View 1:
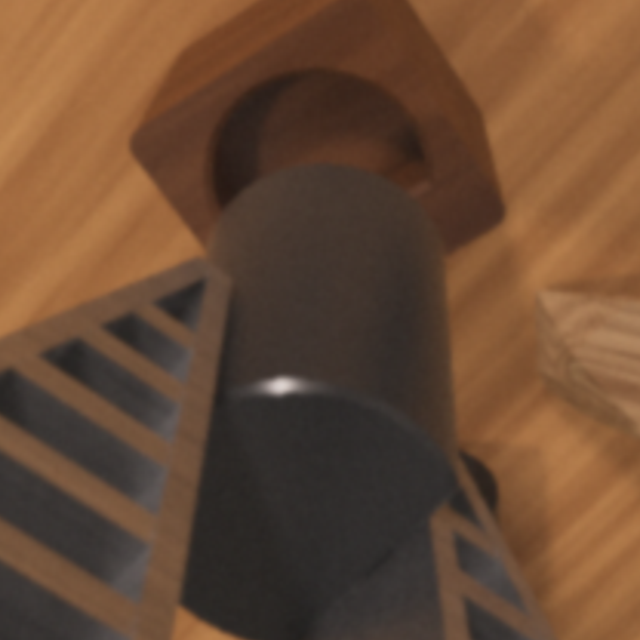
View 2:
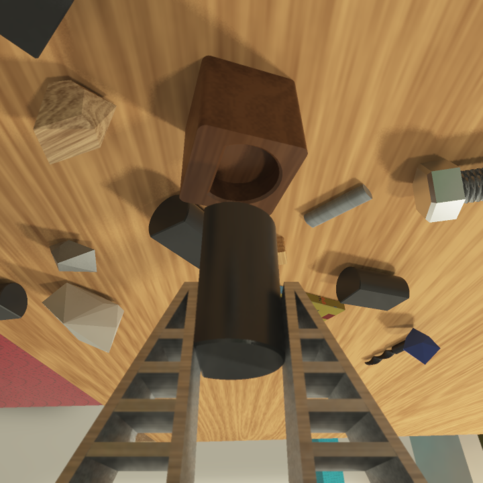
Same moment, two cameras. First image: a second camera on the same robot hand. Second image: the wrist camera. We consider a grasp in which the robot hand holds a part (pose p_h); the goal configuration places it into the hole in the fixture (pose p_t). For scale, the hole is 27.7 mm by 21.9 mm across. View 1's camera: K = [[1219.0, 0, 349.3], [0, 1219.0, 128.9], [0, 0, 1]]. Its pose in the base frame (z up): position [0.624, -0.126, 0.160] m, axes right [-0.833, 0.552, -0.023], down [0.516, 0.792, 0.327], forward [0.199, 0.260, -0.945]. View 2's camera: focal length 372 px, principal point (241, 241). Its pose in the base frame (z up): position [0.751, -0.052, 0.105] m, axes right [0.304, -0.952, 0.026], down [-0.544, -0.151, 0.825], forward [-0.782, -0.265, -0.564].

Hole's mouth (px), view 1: (318, 178)
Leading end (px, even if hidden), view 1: (326, 272)
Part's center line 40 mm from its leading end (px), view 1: (299, 514)
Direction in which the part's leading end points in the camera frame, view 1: [0.04, -0.38, 0.92]
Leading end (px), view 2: (232, 230)
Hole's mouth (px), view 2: (239, 177)
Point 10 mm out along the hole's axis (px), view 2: (240, 199)
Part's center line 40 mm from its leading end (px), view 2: (229, 356)
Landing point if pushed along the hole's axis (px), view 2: (231, 176)
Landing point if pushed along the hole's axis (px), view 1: (333, 194)
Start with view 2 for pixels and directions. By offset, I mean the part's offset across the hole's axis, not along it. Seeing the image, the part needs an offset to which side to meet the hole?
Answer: The right
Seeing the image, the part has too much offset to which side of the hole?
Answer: The left
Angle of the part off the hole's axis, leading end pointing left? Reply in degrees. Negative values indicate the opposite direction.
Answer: -1
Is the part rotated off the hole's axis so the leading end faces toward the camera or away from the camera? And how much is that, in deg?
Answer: Away, 3°
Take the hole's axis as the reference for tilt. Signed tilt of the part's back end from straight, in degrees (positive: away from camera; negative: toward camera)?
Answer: -3°
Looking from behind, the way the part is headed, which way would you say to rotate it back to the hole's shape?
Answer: Clockwise.
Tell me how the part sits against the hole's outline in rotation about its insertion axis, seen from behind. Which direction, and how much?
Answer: Counterclockwise, 18 degrees
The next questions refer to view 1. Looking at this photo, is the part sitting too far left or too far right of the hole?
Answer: It's sitting too far right.
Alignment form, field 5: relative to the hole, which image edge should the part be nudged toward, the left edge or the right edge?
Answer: Left edge
